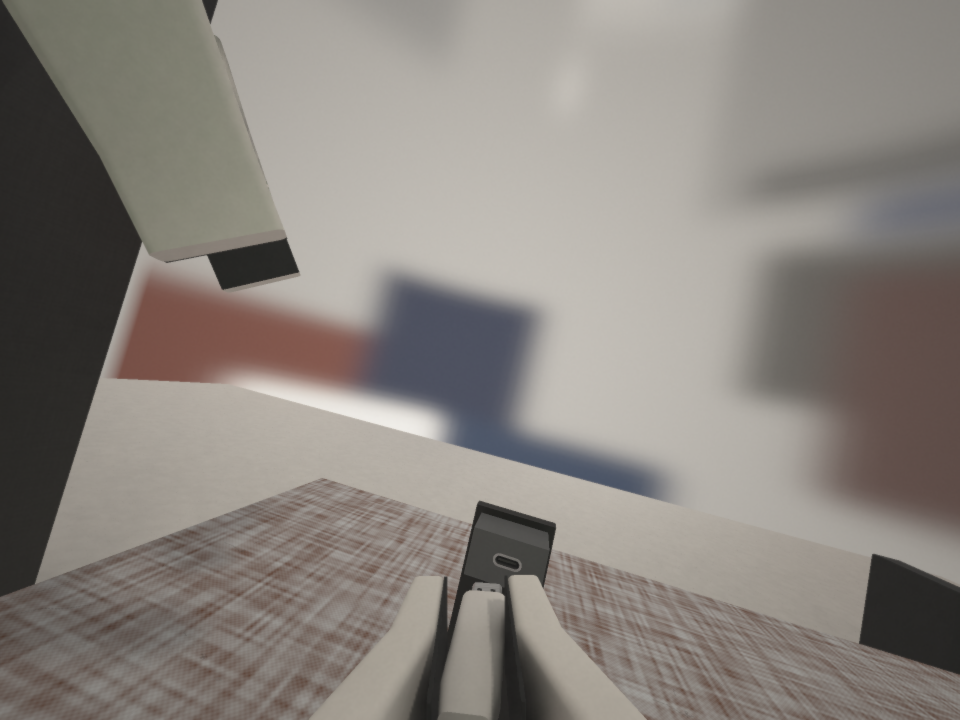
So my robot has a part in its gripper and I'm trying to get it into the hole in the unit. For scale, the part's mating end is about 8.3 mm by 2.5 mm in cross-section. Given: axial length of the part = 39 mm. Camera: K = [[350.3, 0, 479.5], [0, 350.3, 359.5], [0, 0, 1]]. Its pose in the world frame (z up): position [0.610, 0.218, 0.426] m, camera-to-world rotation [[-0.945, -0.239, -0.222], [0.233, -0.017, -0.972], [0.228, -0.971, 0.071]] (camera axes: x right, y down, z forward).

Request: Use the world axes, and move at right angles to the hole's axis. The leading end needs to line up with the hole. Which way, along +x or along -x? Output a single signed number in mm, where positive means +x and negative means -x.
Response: -4

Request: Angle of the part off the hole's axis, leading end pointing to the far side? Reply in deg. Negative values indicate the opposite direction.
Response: -4

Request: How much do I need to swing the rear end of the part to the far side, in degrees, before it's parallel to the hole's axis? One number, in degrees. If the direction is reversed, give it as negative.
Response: -4

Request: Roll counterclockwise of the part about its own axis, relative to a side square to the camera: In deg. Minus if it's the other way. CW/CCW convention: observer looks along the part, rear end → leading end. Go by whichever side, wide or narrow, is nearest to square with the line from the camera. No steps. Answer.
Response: 9

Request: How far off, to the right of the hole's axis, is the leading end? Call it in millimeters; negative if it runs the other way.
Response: -4

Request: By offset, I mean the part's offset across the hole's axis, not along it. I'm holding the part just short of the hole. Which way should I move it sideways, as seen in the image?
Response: Right.

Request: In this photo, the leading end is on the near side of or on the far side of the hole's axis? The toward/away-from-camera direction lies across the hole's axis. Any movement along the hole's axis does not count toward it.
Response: Near side

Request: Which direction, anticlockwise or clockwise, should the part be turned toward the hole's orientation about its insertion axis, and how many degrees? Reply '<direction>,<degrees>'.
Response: clockwise,13

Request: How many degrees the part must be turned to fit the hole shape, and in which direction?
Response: 13° clockwise

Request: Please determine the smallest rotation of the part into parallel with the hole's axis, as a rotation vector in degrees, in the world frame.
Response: [4, -2, -3]

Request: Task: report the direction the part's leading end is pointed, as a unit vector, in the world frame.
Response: [-0.34, -0.94, 0.08]

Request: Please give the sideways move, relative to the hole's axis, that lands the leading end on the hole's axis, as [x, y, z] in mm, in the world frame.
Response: [-3.8, 1.7, -4.0]

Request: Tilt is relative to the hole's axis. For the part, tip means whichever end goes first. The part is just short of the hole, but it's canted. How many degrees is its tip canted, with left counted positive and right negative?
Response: +4°

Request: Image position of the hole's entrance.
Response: (507, 562)

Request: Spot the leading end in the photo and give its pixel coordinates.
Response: (487, 587)

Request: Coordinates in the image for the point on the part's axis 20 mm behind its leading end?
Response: (478, 642)

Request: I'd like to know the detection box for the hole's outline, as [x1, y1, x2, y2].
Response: [495, 555, 519, 569]

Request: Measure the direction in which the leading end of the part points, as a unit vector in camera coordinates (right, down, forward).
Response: [0.12, 0.02, 0.99]

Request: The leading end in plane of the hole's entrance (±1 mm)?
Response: No

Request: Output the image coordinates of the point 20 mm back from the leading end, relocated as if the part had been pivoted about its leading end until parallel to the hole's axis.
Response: (474, 633)

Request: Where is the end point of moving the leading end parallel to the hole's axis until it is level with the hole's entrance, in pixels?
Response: (498, 547)
